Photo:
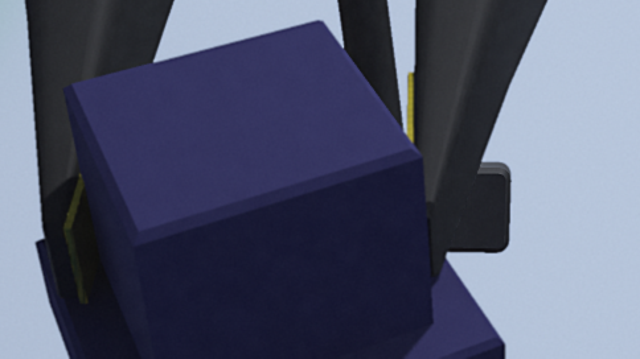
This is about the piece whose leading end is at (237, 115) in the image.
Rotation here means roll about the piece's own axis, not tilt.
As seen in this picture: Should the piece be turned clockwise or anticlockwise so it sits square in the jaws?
clockwise
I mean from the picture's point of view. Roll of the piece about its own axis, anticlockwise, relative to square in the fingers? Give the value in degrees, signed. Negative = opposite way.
23
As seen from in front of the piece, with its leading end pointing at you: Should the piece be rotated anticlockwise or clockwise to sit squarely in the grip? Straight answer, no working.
clockwise
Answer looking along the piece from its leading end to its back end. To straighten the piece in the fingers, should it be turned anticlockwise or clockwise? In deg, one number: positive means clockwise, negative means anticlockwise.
23
